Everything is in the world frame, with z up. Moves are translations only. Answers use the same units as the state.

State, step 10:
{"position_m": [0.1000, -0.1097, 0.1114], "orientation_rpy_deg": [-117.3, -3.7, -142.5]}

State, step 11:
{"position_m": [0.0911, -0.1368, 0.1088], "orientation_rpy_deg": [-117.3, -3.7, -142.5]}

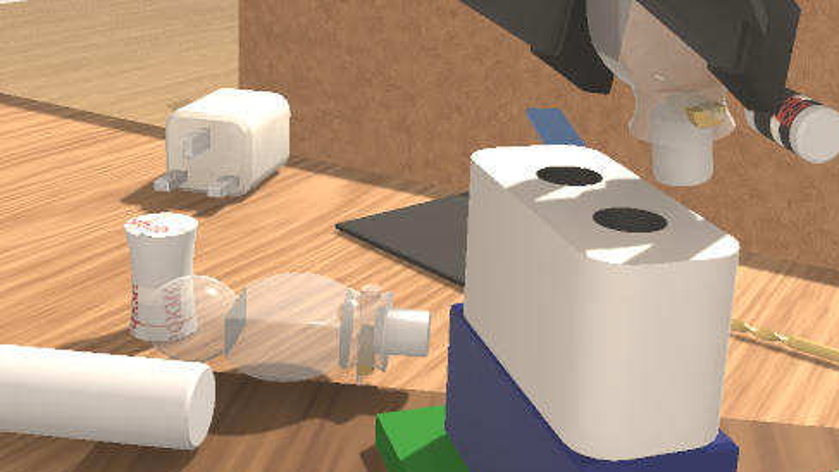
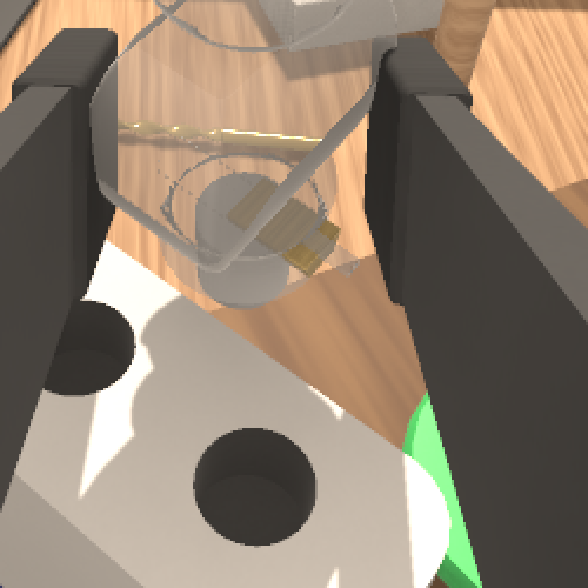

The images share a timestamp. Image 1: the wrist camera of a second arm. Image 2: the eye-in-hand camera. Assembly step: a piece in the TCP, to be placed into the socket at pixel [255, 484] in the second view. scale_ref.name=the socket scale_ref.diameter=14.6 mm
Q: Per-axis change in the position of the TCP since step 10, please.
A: [-0.0089, -0.0271, -0.0026]
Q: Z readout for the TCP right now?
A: 0.1088
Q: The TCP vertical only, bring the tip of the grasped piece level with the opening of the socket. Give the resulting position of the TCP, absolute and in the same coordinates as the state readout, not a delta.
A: [0.0911, -0.1368, 0.1072]
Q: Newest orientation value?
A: [-117.3, -3.7, -142.5]
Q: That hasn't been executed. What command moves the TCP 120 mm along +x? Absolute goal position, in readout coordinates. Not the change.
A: [0.2111, -0.1368, 0.1088]
